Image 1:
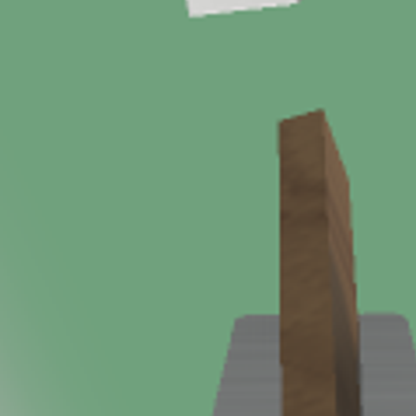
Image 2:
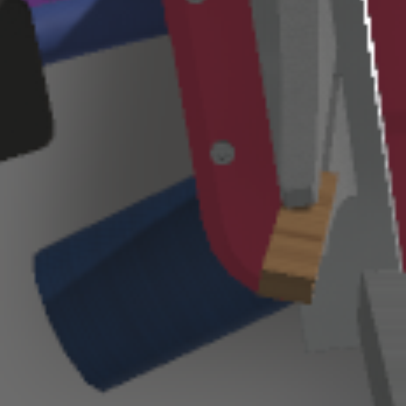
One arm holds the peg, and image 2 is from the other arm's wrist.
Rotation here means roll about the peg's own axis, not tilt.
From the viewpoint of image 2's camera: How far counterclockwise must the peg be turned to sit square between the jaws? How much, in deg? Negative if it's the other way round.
17
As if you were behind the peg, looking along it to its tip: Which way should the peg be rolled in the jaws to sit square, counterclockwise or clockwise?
clockwise
